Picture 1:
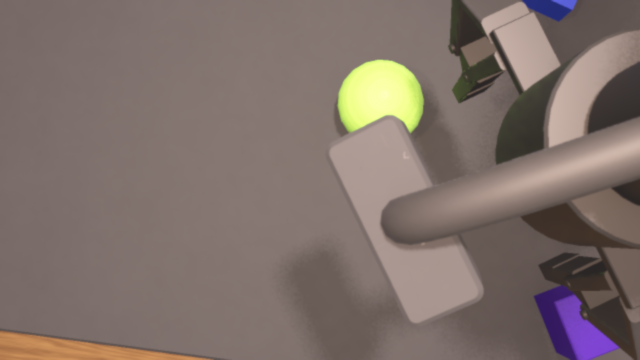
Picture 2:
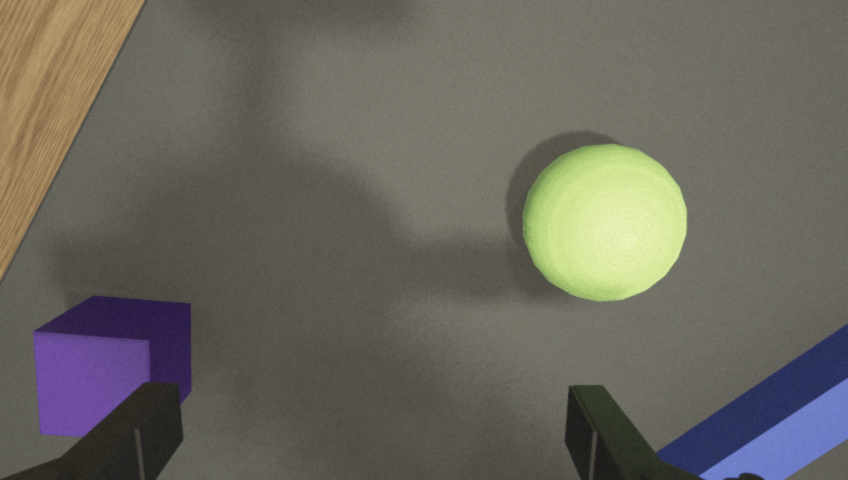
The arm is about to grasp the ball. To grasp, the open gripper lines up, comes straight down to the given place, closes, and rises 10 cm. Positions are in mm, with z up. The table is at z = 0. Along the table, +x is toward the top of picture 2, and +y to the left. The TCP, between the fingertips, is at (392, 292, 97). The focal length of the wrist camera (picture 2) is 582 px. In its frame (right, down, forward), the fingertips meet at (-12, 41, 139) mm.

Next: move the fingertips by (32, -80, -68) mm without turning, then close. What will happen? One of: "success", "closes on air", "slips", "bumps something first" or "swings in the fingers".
success
